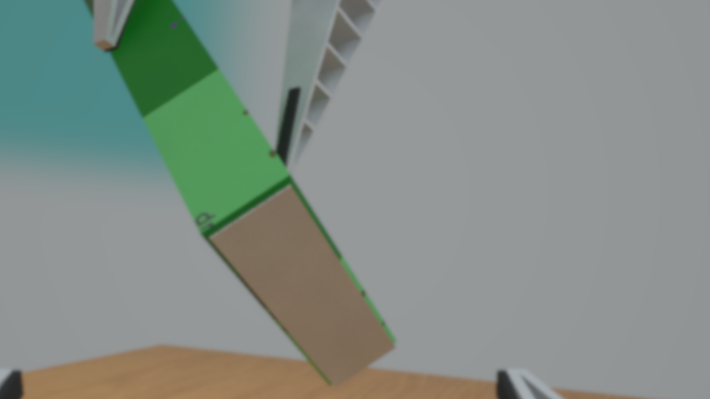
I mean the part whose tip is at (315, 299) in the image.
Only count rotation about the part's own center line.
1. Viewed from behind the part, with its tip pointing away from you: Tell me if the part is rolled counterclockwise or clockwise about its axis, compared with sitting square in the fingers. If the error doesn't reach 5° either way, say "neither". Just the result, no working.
Counterclockwise
